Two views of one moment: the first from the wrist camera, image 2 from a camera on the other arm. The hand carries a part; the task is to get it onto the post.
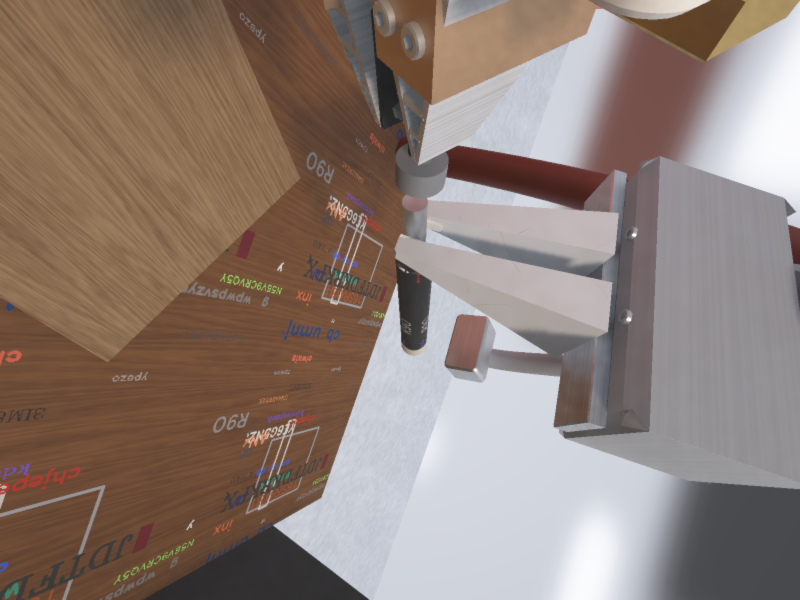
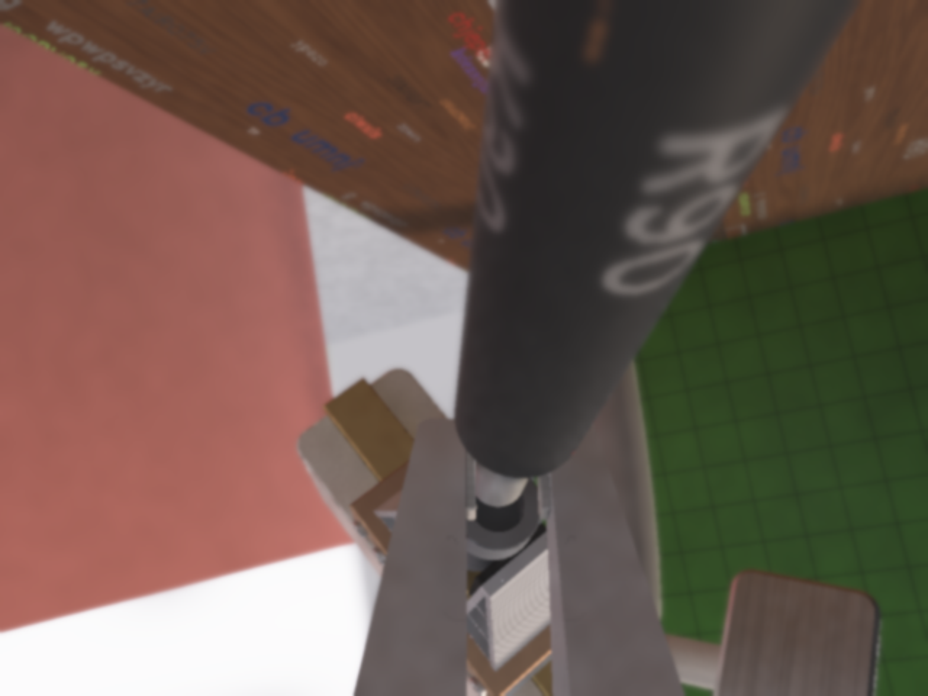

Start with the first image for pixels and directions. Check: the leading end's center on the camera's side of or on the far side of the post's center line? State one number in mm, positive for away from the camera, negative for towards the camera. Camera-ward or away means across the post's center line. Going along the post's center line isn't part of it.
-1.4

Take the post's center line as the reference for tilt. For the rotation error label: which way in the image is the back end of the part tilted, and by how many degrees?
Right, 3.4°

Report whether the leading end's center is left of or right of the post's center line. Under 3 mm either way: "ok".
ok

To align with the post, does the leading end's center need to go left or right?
Left

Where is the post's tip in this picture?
(414, 201)

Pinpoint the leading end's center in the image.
(419, 180)

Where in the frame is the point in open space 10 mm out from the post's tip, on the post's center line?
(415, 179)

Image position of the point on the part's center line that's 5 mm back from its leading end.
(421, 167)

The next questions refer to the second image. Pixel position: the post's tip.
(497, 479)

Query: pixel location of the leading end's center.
(497, 504)

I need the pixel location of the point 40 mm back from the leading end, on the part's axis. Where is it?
(474, 551)

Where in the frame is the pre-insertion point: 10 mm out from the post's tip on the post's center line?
(492, 492)

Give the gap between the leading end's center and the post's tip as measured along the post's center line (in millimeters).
11.1 mm

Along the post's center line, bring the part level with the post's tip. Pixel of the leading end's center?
(503, 490)

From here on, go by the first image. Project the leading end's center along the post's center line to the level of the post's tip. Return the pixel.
(419, 204)

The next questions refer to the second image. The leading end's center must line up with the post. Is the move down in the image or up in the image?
Up

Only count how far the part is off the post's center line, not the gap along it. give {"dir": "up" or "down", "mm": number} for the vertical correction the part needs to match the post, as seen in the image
{"dir": "up", "mm": 1.9}
